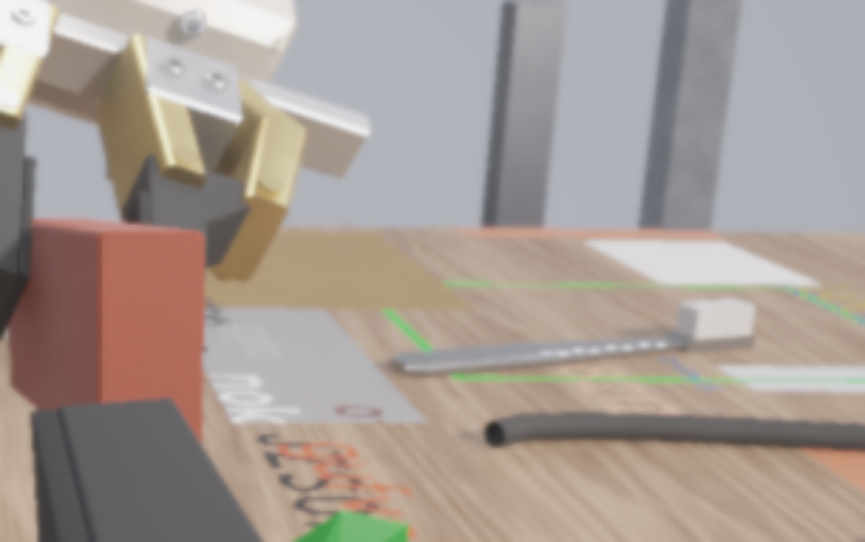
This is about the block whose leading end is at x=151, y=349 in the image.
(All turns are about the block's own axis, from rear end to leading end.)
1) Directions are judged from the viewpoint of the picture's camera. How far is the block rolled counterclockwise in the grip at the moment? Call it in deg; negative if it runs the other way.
17
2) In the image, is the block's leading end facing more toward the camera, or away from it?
Toward
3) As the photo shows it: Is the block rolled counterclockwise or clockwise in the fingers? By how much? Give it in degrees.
Counterclockwise, 17 degrees
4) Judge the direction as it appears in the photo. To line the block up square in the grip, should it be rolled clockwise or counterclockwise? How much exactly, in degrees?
Clockwise, 17 degrees
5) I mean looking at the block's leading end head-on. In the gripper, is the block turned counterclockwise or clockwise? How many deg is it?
Counterclockwise, 17 degrees
